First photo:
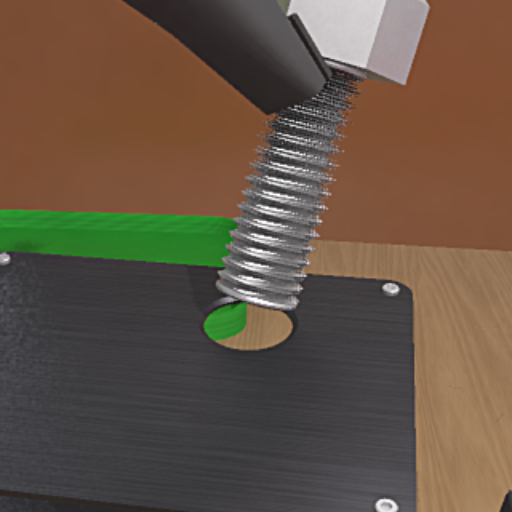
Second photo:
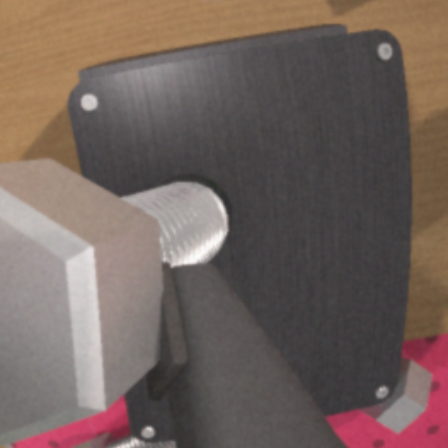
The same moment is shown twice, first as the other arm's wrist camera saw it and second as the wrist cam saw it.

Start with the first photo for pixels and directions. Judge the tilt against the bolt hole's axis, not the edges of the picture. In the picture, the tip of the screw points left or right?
left

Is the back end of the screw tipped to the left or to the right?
right

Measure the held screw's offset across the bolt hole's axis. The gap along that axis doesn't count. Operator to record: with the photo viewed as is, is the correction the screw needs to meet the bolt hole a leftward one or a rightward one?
Leftward

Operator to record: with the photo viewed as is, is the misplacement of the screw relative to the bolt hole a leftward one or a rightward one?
Rightward

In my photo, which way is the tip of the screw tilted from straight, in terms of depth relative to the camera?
Toward the camera

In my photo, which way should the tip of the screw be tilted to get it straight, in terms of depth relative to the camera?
Away from the camera
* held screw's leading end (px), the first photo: [255, 297]
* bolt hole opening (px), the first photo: [248, 321]
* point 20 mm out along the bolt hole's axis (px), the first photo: [248, 246]
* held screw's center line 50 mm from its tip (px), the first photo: [318, 80]
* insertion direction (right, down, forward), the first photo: [0.01, 0.83, 0.56]
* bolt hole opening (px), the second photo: [186, 219]
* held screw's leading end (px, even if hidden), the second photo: [188, 223]
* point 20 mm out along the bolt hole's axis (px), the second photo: [193, 251]
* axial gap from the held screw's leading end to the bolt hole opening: 6.8 mm
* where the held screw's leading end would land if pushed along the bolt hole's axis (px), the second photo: [186, 213]
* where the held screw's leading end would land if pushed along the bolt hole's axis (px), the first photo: [254, 322]
